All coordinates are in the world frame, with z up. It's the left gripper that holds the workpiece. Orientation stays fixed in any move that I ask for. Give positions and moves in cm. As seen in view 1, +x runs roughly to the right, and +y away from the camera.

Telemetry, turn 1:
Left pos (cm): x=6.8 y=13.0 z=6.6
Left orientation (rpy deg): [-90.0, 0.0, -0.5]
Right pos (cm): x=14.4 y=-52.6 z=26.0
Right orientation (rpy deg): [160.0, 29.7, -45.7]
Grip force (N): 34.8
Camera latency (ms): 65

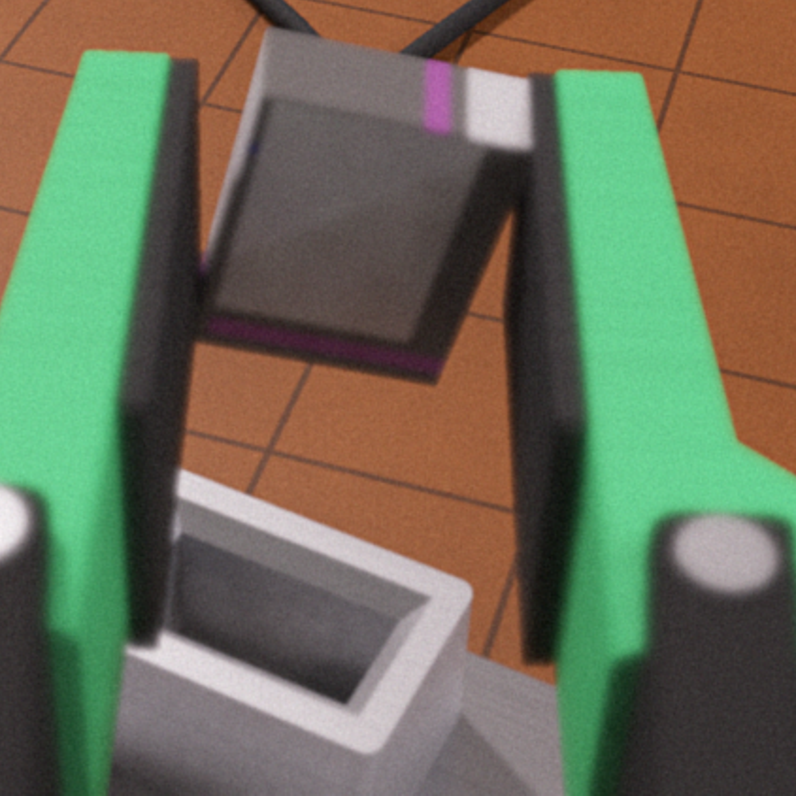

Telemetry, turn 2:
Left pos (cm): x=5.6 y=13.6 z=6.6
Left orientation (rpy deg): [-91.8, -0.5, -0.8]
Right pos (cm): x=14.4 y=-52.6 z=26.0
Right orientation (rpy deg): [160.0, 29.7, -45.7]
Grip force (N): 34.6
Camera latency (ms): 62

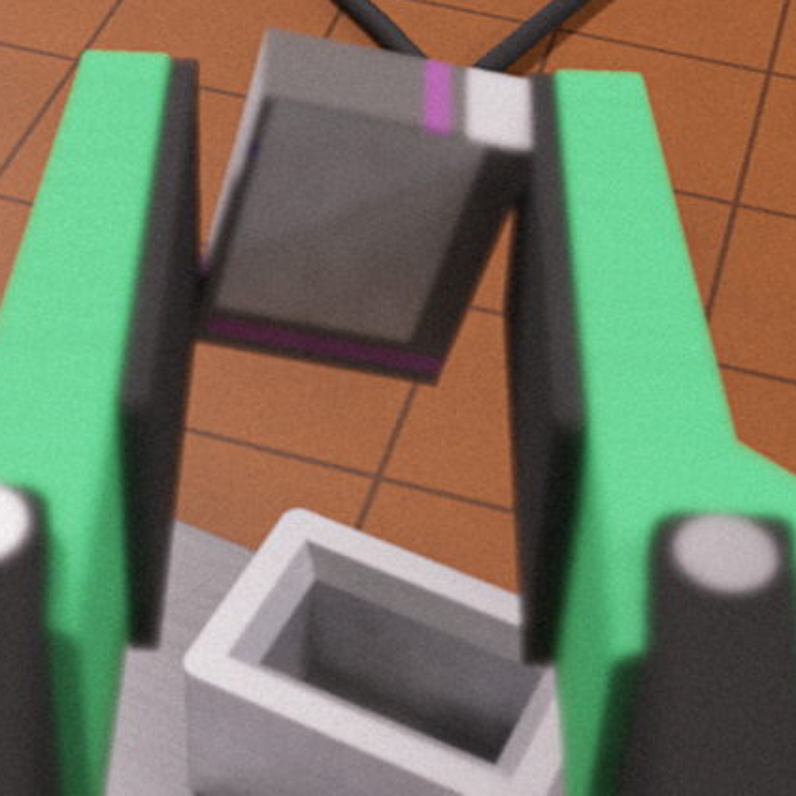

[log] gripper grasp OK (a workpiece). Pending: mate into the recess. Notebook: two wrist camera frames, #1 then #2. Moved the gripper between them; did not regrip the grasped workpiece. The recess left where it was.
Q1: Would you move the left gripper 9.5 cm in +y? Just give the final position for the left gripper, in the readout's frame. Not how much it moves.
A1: x=5.6 y=23.1 z=6.6

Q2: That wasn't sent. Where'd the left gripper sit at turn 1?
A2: x=6.8 y=13.0 z=6.6
